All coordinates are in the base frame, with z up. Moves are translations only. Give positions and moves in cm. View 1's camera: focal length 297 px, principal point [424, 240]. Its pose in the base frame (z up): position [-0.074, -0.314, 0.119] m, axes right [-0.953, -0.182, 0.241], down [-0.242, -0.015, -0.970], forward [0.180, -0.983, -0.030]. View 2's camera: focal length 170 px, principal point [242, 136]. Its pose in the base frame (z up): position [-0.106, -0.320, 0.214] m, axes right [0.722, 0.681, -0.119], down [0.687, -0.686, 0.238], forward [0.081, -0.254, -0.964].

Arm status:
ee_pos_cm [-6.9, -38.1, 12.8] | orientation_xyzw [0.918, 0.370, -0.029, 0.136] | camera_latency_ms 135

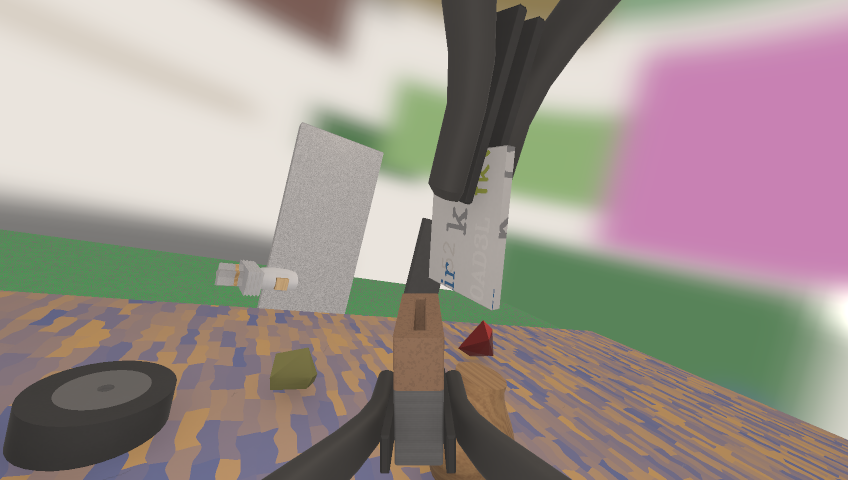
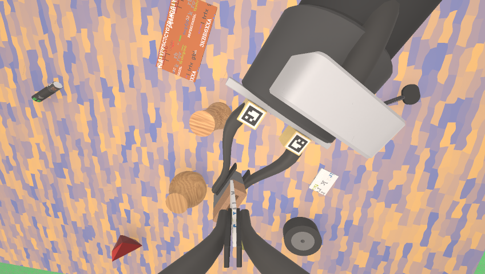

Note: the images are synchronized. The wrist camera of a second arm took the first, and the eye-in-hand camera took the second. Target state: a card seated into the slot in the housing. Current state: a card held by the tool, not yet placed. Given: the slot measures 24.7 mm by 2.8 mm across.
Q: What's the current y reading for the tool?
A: -38.1
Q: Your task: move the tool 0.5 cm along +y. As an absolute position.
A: [-6.9, -37.6, 12.8]
